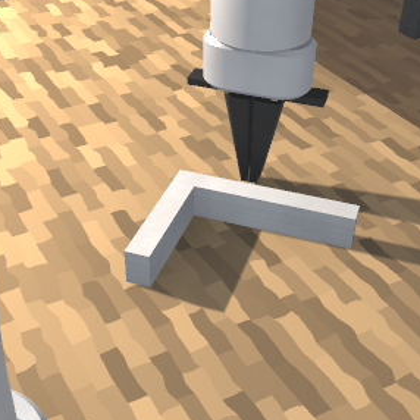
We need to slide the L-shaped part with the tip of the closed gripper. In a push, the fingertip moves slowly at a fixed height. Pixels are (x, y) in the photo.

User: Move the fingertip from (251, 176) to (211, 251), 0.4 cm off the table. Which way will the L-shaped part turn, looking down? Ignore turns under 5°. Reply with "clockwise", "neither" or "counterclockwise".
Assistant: neither

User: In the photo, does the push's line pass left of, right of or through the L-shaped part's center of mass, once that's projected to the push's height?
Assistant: Through it

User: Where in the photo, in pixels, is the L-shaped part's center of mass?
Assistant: (225, 216)

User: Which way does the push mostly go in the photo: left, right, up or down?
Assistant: down
